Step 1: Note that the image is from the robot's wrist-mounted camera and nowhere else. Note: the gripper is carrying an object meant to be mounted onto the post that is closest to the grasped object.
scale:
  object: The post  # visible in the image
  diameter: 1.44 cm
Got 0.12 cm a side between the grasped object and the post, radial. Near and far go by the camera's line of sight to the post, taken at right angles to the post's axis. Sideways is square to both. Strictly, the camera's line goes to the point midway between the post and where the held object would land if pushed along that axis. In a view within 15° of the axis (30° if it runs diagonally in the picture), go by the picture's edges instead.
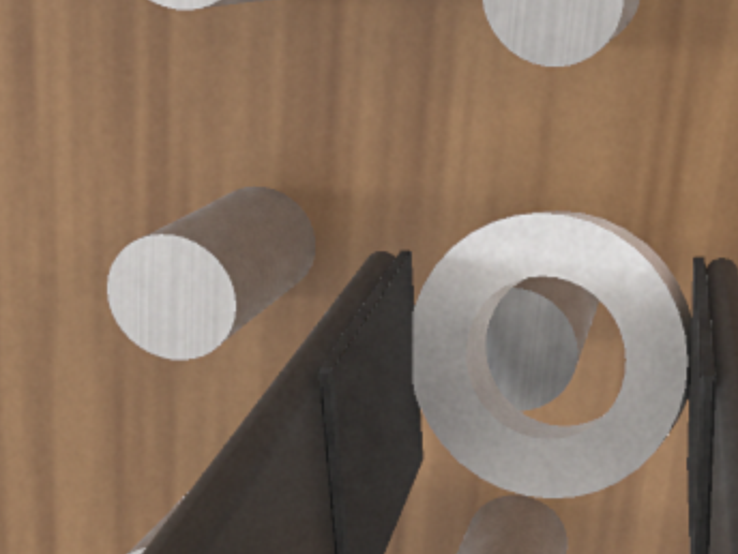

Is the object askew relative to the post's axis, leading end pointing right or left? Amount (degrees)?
right, 11°
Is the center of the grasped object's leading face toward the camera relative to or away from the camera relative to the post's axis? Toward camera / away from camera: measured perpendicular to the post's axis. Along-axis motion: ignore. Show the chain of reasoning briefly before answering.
Leading end at [561, 349], post at [513, 350]
Gap along the axis ≈ 4.9 mm
Pushed straight on, it lands at [566, 335]
Its miss has a component of 36.3 px toward the camera
Scale that way ≈ 8.53 px/mm
Offset = 36.3 / 8.53 = 4.3 mm
Answer: toward
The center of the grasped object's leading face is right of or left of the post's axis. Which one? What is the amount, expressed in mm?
right, 4.6 mm
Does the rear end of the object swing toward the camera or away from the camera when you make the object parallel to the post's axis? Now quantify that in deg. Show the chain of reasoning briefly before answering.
Leading end at [561, 349]
10 mm back along its center line: [535, 364]
If it were straight, that would be at [548, 380]
The difference has a component of 8.5 px toward the camera
At about 9.49 px/mm, that's 8.5 / 9.49 = 0.9 mm
Its rear end leans asin(0.9 / 10) = 5° that way, so its leading end points away from the camera
Answer: away, 5°
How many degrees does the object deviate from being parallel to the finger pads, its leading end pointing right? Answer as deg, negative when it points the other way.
10
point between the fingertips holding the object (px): [554, 360]
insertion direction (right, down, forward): [0.05, -0.33, 0.94]
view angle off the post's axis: 20°
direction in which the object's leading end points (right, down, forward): [0.17, -0.17, 0.97]
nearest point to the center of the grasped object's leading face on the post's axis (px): [505, 364]
